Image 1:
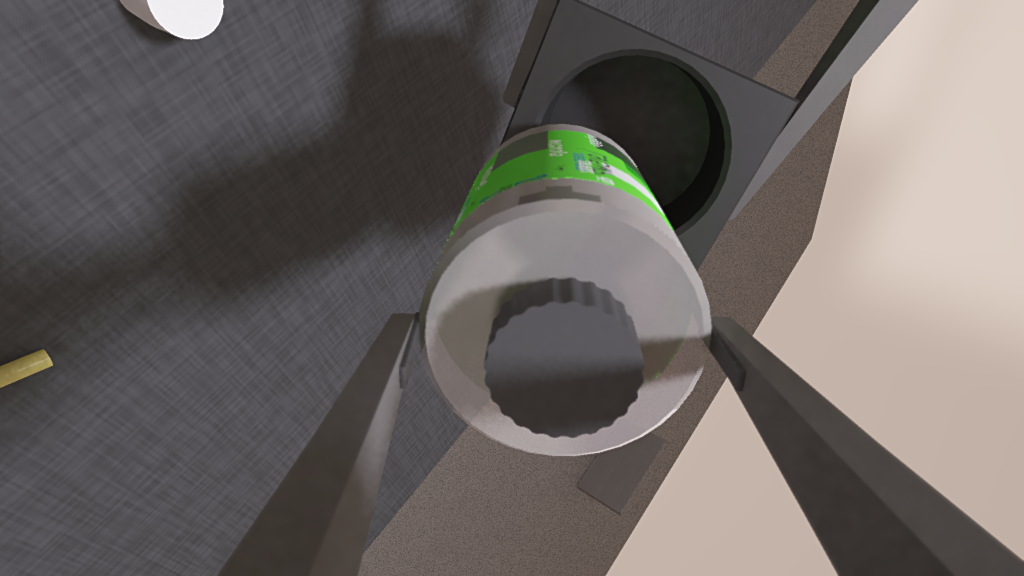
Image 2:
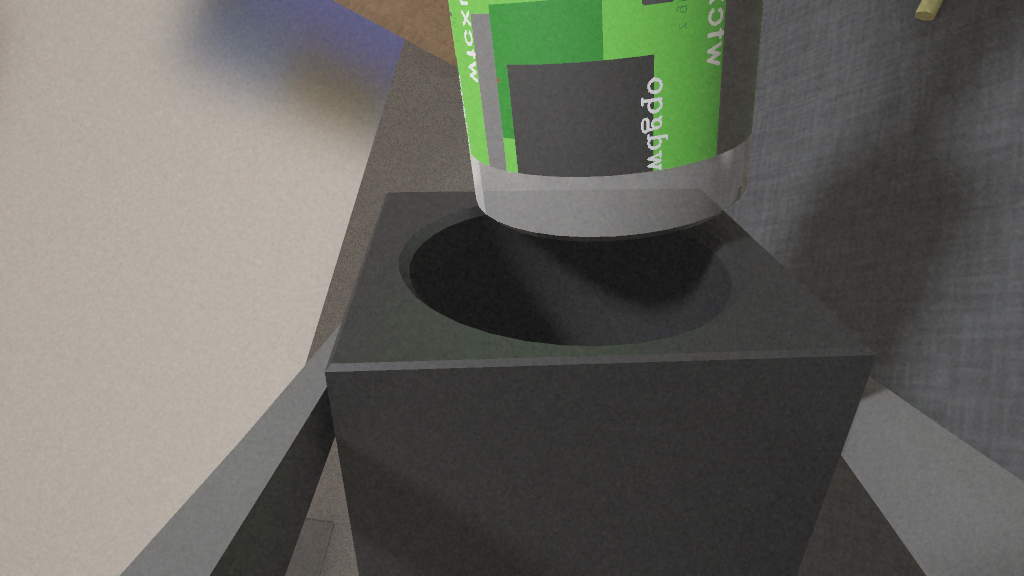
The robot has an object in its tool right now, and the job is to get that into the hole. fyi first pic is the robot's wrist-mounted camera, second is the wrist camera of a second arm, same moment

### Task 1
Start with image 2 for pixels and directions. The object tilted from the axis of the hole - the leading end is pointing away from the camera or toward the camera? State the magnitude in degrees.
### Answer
Away, 2°
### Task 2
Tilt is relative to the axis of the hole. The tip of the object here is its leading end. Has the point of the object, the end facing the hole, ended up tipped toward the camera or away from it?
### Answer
Away from it
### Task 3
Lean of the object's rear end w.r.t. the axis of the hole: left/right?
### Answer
Left
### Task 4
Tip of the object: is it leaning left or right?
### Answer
Right.
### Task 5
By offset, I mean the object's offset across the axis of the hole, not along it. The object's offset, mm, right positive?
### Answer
8 mm
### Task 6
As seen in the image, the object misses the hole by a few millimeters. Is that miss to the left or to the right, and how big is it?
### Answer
To the right, 8 mm
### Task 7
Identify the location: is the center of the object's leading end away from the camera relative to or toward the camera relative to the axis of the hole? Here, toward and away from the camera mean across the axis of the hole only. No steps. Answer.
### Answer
Away
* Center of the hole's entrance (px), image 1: (627, 155)
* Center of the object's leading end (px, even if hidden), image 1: (557, 214)
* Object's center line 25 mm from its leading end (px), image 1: (558, 236)
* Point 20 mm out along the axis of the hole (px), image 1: (627, 166)
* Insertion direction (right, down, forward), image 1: [0.17, -0.38, 0.91]
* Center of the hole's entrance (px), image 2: (568, 253)
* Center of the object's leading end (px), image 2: (606, 189)
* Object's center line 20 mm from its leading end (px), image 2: (604, 108)
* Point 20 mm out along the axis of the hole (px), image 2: (573, 160)
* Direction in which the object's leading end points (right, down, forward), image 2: [0.11, 0.86, 0.49]
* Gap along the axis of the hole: 4 mm
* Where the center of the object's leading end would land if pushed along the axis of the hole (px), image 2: (605, 205)
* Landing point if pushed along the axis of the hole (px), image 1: (558, 211)
